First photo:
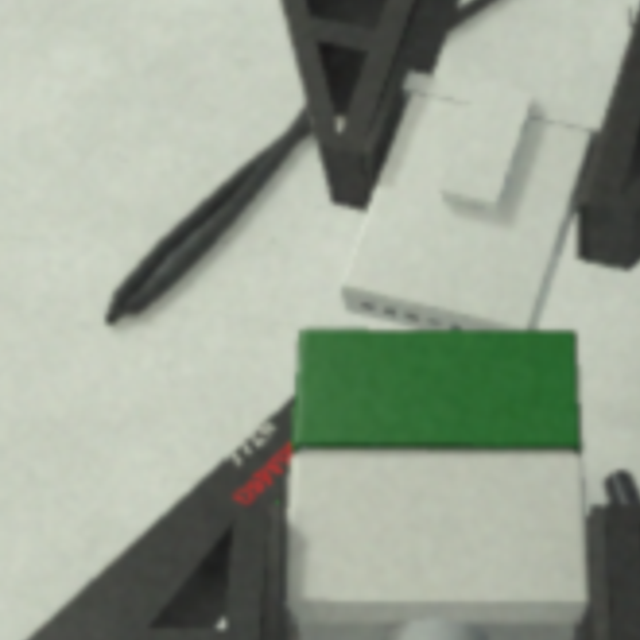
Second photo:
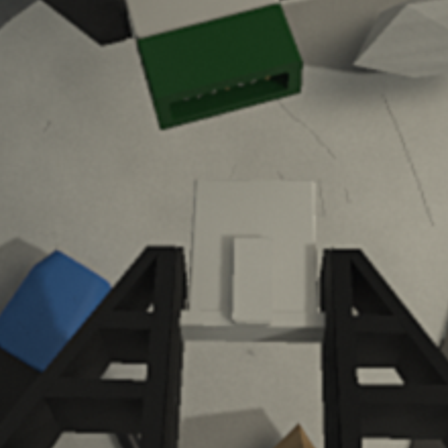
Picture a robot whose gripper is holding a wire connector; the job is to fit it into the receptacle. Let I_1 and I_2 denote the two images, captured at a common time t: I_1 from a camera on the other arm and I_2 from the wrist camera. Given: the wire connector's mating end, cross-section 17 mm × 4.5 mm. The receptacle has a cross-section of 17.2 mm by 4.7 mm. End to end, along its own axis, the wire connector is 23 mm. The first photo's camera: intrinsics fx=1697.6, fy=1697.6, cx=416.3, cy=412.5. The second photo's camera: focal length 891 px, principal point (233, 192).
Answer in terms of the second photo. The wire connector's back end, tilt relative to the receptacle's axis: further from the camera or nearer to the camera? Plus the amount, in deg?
Nearer, 10°

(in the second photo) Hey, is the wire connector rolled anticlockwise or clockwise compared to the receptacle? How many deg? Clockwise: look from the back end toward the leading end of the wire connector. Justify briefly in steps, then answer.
Across its leading end, its midline runs from (195, 186) to (313, 188)
Matched to the receptacle, that would run from (195, 188) to (313, 186)
So it's rolled about 3° clockwise
Answer: Clockwise, 3°

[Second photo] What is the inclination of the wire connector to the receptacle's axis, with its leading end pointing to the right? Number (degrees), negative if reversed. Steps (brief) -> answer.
Leading end at (254, 187)
20 mm back along its center line: (252, 313)
If it were straight, that would be at (296, 314)
The difference has a component of 40.7 px to the left
At about 7.49 px/mm, that's 40.7 / 7.49 = 5.4 mm
Its back end leans asin(5.4 / 20) = 16° that way, so its leading end points to the right
Answer: +16

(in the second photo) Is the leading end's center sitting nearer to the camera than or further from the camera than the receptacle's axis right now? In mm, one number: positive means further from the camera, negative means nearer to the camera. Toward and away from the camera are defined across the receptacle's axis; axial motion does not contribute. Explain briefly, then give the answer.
The second photo: leading end at (254, 187), receptacle at (229, 96)
The first photo: leading end at (434, 322), receptacle at (437, 361)
Let g be the gap along the axis, d the offset away from the second photo's camera, and s the offset to the right in the second photo
s ≈ -0.8 mm
In the second photo it looks 13.5 mm out along the axis: 0.86 g + 0.51 d = 13.5
In the first photo it looks 3.4 mm out along the axis: 0.82 g - 0.56 d + 0.07 s = 3.4
Solving: g = 10.4 mm, d = 9.0 mm
Answer: +9.0

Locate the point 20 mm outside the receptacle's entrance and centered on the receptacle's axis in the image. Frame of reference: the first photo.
(437, 166)

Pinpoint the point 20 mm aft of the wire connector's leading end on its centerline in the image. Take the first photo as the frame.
(499, 134)

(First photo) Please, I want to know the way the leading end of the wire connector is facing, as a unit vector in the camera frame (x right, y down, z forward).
[-0.30, 0.87, -0.39]

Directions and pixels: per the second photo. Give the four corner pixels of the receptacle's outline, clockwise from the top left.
(168, 103), (288, 71), (288, 89), (172, 120)

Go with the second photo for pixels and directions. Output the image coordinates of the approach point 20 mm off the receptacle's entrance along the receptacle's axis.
(271, 221)

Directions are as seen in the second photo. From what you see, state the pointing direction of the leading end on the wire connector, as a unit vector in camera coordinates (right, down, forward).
[0.02, -0.84, 0.55]

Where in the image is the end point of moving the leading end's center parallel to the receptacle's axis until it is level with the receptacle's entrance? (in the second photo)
(234, 127)

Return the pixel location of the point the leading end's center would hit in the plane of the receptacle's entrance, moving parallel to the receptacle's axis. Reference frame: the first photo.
(433, 423)
